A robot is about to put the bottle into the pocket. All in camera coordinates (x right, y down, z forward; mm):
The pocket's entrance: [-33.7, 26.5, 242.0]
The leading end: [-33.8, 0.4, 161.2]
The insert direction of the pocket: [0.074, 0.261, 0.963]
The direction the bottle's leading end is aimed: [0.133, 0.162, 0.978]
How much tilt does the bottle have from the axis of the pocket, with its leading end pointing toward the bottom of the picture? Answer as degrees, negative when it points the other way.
-6

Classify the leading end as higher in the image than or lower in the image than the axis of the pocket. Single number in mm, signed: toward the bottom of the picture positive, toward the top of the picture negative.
-4.1

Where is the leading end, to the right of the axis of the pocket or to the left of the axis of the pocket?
right

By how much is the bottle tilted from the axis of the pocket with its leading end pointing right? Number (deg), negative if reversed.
+3
